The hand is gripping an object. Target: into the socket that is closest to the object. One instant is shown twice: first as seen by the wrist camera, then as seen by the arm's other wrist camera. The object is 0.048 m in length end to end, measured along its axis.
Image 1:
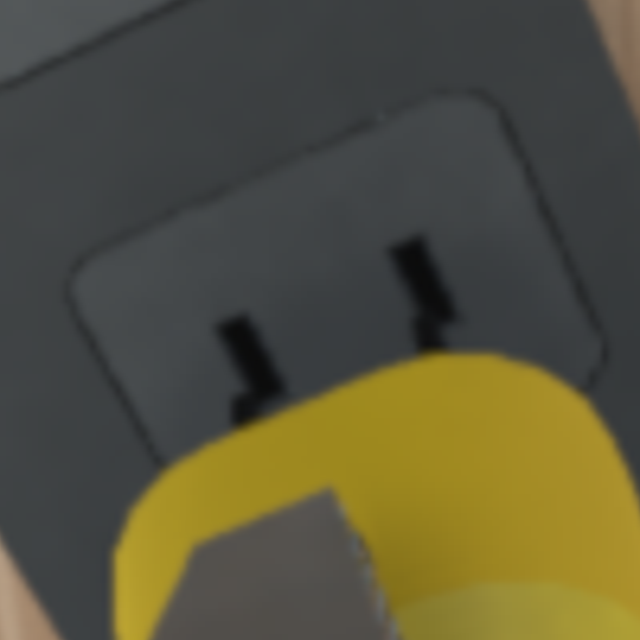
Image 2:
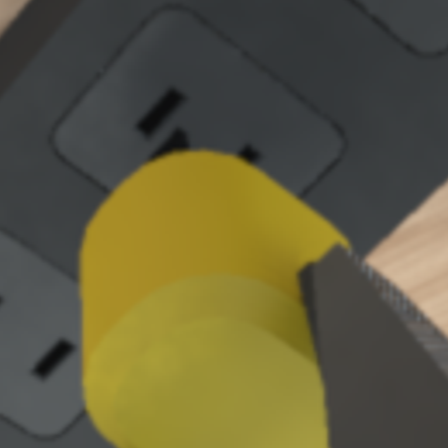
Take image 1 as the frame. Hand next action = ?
It's lined up and straight, so slide it straight in.
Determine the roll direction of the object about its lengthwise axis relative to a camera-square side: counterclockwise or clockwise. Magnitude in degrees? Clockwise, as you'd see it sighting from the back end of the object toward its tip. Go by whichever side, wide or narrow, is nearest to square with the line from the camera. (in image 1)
counterclockwise, 15°
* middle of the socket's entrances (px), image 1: [338, 325]
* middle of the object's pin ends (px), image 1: [348, 390]
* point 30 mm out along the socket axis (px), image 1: [378, 557]
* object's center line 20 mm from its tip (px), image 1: [375, 550]
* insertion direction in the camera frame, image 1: [0.00, -0.59, 0.81]
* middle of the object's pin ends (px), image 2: [205, 176]
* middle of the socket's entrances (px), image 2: [198, 142]
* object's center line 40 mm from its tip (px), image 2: [235, 370]
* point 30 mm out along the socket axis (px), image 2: [217, 269]
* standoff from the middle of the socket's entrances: 8.9 mm
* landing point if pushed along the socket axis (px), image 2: [199, 142]
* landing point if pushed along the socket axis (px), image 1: [338, 327]
